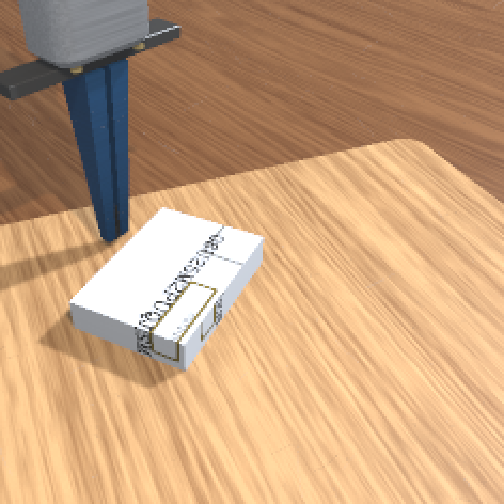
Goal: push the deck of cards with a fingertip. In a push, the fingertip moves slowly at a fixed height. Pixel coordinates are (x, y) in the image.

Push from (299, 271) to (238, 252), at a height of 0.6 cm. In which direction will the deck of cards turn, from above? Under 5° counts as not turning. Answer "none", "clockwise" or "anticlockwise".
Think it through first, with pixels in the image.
In the image, it goes mostly left.
The center of mass is at (172, 280).
The push's line passes above the center of mass.
Pushing left, above the center of mass, turns it counterclockwise.
Answer: anticlockwise
